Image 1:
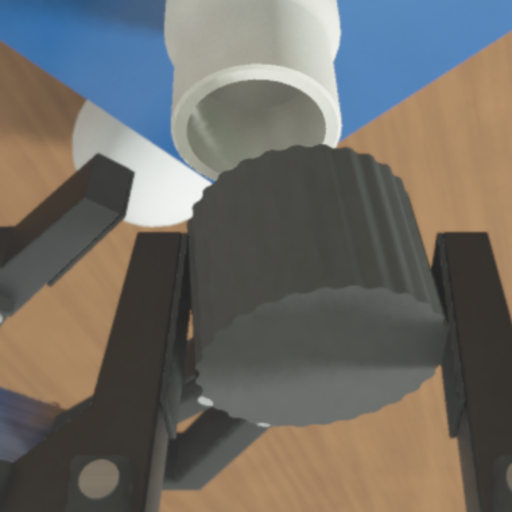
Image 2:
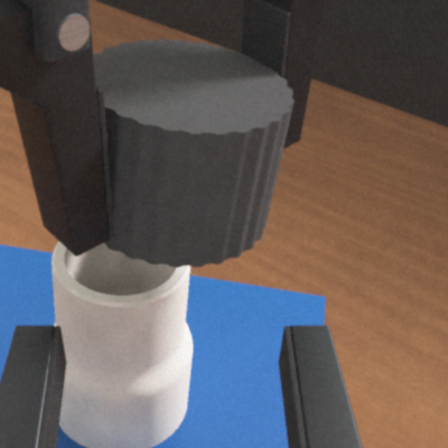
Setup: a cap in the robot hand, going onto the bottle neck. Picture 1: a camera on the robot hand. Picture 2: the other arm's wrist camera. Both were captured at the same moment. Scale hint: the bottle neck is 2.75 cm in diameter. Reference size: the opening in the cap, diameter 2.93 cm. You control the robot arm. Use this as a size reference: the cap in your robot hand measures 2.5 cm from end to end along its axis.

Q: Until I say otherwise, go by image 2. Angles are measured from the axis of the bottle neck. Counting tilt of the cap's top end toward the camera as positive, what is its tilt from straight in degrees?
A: -3°
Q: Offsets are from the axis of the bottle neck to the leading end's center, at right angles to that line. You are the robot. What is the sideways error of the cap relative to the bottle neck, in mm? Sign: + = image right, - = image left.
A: +9.2 mm
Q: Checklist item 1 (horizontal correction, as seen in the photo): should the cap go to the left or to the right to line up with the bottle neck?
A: Left
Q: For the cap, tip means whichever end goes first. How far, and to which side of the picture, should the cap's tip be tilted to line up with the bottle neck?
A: 3° to the right
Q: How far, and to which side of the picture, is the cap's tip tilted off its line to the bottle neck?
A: 3° to the left
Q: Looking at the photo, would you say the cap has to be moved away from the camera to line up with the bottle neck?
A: Yes
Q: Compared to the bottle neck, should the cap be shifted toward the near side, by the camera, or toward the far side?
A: Toward the far side, 1.8 mm.
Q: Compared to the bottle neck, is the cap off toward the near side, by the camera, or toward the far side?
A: Toward the near side, 1.8 mm.
